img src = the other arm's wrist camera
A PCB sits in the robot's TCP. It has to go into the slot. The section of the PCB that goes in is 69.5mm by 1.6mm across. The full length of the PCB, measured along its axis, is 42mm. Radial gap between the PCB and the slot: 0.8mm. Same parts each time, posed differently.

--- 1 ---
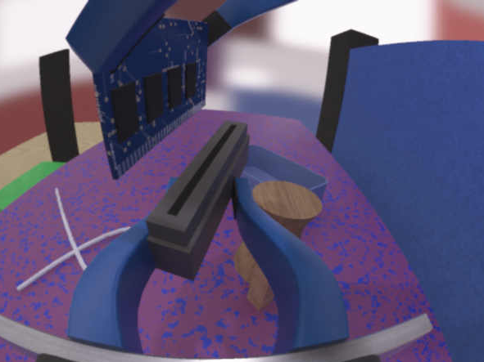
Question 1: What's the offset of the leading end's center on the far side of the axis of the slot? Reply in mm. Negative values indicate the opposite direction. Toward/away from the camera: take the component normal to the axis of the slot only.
2.7

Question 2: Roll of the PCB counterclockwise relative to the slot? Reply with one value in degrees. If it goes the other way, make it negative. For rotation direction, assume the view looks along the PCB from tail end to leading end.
0

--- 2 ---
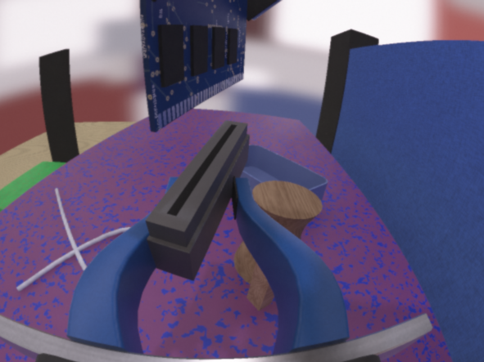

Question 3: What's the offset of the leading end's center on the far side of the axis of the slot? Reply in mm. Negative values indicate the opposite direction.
-0.1

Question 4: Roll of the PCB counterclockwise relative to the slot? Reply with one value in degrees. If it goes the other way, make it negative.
-4
